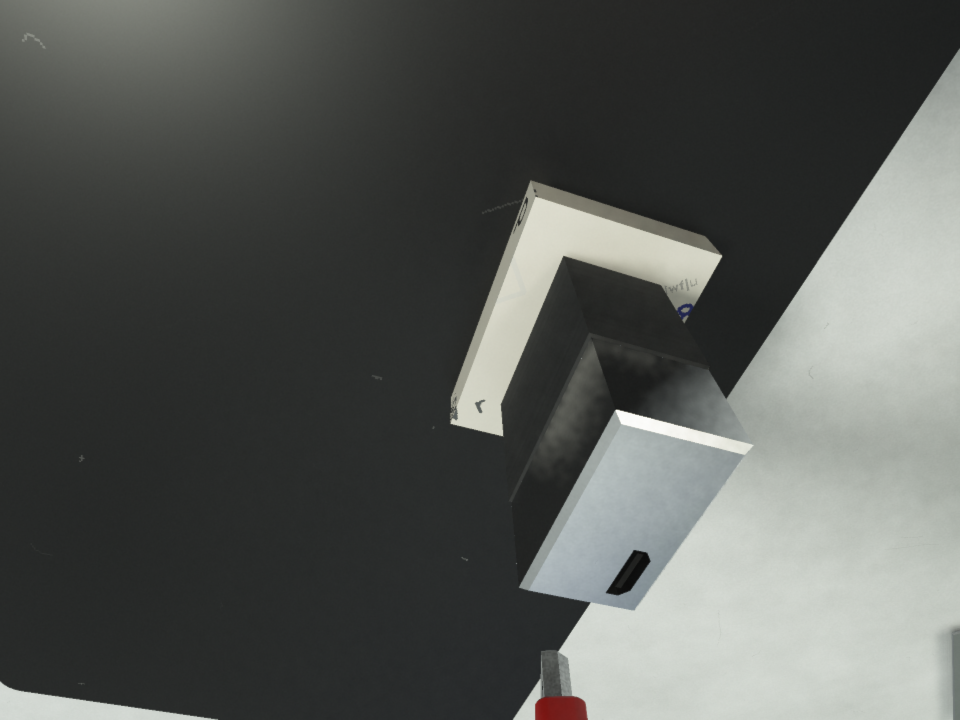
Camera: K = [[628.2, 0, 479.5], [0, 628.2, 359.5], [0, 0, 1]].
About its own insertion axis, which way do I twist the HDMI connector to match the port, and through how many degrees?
Clockwise, through 20.6 degrees.
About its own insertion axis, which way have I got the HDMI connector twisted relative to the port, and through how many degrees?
Counterclockwise, through 20.6 degrees.
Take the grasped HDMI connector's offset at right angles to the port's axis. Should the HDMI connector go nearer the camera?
No
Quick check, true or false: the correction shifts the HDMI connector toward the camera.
False
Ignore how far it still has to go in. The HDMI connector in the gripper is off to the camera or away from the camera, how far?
To the camera, 11.5 mm.
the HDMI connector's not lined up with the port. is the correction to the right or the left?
to the right
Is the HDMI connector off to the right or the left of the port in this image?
The left
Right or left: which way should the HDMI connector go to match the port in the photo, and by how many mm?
Right, 17.7 mm
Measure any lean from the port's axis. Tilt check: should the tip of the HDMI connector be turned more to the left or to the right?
left
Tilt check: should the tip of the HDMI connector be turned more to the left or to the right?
left
